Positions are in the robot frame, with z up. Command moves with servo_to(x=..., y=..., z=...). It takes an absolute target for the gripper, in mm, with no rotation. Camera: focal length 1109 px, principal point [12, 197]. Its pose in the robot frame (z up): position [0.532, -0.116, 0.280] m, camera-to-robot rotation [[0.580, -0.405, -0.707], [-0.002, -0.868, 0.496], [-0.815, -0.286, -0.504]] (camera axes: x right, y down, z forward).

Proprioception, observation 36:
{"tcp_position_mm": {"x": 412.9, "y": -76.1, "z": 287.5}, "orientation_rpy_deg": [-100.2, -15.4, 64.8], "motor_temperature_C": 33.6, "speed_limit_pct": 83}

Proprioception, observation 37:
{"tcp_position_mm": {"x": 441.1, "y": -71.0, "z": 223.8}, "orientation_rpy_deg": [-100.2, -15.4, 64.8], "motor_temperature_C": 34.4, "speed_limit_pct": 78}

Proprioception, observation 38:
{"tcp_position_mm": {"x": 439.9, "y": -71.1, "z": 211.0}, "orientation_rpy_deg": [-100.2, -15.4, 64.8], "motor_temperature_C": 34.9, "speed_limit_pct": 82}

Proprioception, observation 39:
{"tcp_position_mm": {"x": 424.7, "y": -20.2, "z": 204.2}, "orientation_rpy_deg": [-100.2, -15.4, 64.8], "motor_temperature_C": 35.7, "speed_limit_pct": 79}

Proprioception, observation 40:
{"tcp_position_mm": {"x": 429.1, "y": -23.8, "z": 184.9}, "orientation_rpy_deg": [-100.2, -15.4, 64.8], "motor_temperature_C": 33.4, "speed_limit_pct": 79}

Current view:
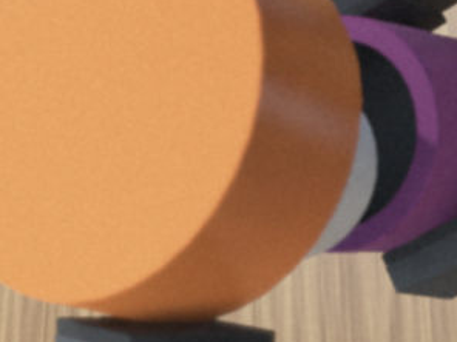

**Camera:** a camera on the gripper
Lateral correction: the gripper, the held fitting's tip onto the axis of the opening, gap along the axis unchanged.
servo_to(x=434.8, y=-19.3, z=186.3)

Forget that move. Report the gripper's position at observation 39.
{"x": 424.7, "y": -20.2, "z": 204.2}
